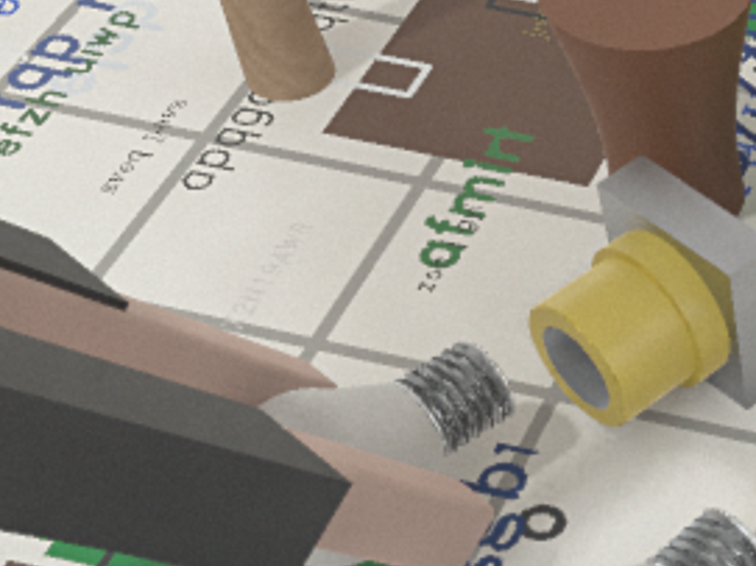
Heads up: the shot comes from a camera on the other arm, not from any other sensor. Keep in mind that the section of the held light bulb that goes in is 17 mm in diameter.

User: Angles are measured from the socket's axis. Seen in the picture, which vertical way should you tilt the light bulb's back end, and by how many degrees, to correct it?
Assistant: Down, 2°
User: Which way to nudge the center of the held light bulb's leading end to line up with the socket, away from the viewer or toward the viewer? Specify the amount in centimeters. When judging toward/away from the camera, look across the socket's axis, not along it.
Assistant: 0.71 cm toward
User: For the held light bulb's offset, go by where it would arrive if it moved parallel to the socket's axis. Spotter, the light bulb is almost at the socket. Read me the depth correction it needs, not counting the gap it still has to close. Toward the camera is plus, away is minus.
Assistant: +7.1 mm
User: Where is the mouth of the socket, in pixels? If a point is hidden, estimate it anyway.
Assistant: (576, 368)
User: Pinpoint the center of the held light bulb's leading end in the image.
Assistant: (488, 377)
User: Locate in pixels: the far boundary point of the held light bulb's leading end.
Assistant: (477, 385)
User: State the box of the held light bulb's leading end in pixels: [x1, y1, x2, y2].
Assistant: [461, 341, 515, 412]
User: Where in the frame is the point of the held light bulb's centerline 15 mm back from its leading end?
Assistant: (423, 417)
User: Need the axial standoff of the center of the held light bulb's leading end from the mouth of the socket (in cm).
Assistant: 1.26
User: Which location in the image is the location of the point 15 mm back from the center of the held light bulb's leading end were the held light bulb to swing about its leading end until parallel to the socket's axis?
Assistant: (424, 420)
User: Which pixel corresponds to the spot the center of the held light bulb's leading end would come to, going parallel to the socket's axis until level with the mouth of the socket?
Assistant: (540, 342)
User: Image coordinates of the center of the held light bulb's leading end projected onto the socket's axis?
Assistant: (524, 404)
